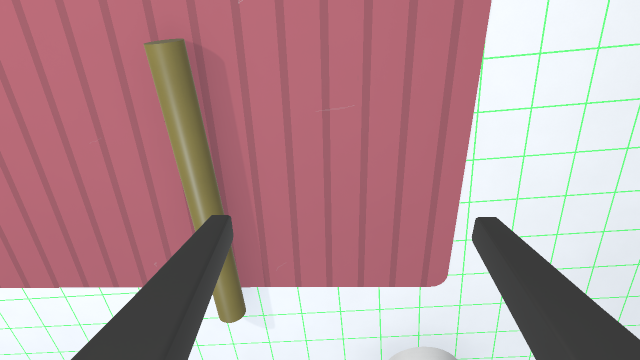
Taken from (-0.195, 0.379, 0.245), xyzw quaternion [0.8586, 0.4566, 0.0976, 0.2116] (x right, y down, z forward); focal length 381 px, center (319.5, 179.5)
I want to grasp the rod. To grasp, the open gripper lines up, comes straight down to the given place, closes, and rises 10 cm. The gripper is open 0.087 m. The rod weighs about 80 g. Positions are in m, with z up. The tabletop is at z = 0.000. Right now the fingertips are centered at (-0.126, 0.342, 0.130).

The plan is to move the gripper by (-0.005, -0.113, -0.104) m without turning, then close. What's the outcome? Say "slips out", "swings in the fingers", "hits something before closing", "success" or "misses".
misses
